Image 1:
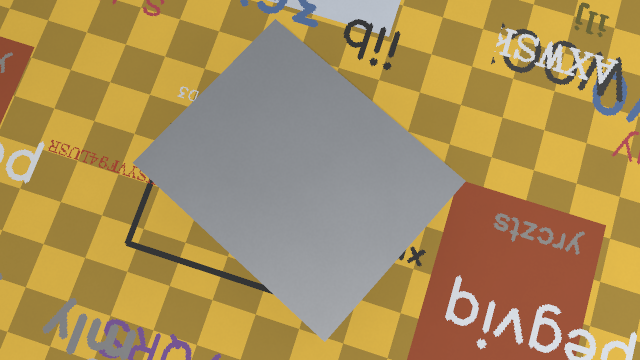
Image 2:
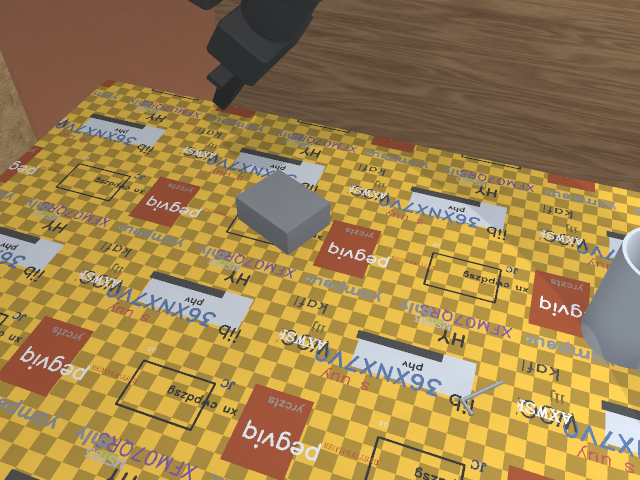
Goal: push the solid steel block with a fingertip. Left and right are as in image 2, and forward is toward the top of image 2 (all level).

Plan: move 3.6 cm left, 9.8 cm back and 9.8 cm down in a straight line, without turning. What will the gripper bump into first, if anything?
The table
